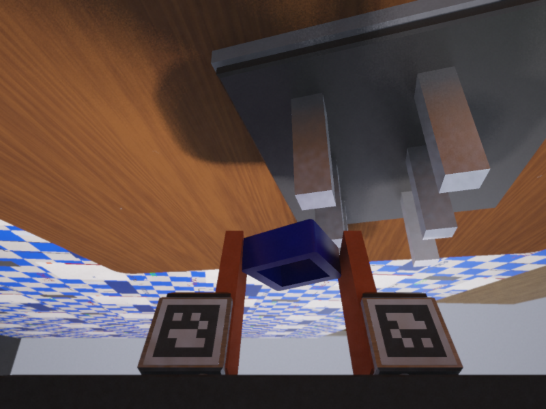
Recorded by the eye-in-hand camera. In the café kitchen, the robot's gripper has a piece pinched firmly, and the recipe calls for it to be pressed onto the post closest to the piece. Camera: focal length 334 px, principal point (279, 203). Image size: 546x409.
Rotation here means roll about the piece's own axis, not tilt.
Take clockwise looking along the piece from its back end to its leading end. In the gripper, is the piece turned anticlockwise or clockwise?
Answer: anticlockwise

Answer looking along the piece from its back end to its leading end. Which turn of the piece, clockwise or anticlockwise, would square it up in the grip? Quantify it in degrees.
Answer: clockwise, 27°

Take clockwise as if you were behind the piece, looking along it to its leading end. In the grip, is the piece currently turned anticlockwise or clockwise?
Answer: anticlockwise

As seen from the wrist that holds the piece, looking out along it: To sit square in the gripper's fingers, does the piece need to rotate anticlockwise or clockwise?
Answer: clockwise
